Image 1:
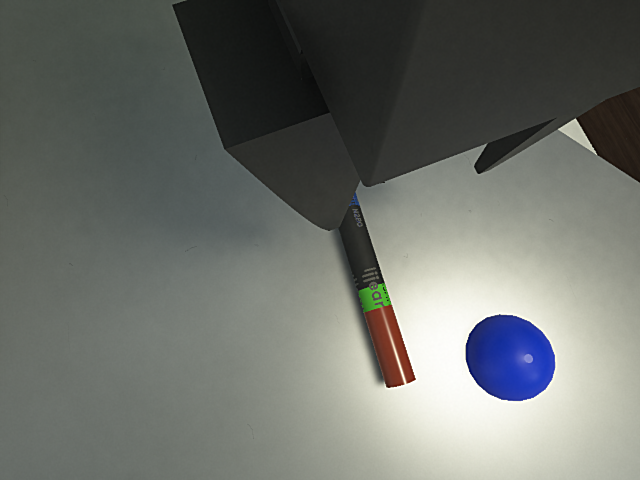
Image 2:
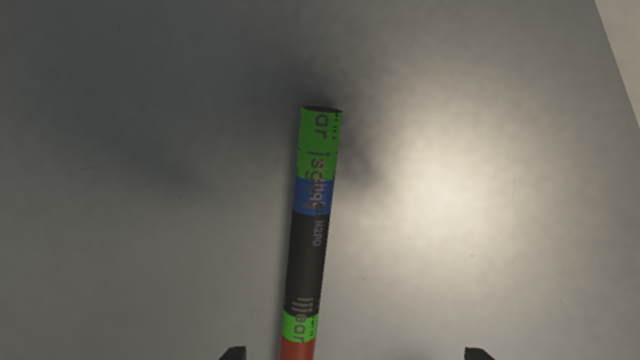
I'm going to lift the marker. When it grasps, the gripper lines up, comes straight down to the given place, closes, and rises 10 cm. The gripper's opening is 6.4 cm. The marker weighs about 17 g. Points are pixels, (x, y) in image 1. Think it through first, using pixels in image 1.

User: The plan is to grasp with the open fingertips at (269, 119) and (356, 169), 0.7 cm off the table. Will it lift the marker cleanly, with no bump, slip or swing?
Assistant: Way in: clear.
The fingers overlap it by 0.9 cm from their tips.
They only catch its edge, so the first finger pushes it aside.
Answer: No
